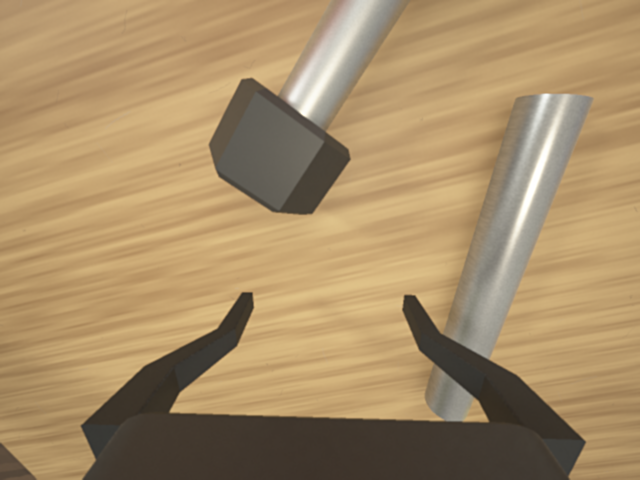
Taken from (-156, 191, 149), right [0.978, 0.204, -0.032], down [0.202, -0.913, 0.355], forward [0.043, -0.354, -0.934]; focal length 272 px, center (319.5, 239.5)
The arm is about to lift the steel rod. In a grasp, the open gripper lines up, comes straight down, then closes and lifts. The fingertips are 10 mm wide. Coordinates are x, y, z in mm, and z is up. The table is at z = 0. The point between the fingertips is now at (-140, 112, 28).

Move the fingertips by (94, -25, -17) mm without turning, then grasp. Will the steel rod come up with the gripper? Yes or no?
No

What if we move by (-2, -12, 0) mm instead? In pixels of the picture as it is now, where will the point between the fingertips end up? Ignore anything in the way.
(319, 319)

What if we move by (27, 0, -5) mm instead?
(375, 305)

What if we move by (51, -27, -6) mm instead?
(403, 351)

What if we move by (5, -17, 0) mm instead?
(330, 329)

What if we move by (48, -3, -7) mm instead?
(411, 315)
